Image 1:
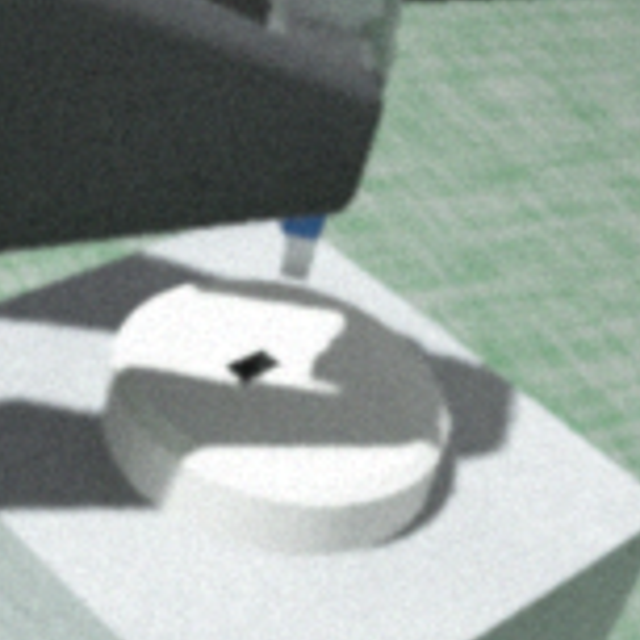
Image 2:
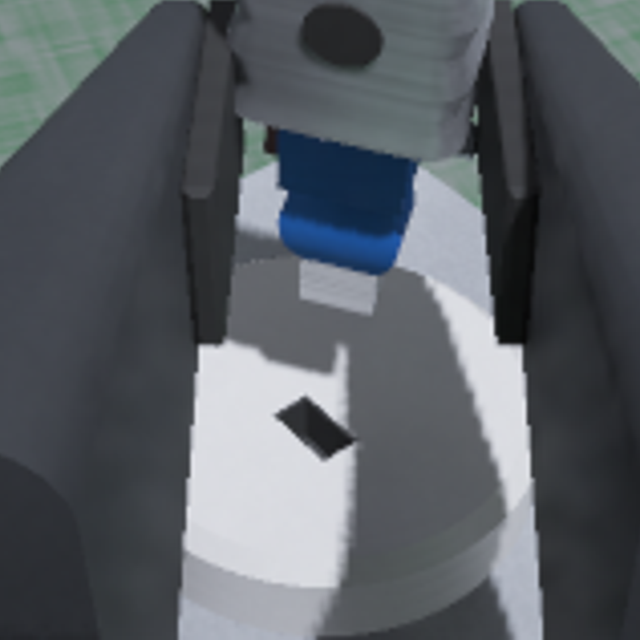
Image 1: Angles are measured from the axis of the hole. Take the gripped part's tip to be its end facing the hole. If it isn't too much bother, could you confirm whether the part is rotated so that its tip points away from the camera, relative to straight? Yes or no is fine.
Yes
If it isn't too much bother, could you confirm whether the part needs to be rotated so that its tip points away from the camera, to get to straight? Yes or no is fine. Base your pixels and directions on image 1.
No
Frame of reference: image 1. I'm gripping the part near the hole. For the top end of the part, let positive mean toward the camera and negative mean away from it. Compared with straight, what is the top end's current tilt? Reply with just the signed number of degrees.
2
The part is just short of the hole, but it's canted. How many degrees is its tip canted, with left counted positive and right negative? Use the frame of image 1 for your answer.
-5°
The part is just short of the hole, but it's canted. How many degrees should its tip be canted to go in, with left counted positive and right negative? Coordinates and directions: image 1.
+5°
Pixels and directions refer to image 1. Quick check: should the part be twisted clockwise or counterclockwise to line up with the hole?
clockwise
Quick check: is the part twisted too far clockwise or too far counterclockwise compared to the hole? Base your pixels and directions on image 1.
counterclockwise
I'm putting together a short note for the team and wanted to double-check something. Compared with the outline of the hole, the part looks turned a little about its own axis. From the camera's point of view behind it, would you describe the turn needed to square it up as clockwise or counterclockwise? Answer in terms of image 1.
Clockwise
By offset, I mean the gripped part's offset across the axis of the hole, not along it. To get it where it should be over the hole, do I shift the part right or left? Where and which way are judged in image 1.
left
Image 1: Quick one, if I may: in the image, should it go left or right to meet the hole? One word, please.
left
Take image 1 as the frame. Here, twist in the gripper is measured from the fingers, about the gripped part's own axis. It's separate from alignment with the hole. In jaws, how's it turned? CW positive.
+15°
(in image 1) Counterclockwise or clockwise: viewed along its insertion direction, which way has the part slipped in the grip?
It has slipped clockwise in the grip.
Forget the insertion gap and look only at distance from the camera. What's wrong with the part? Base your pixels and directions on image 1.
Too close to the camera.
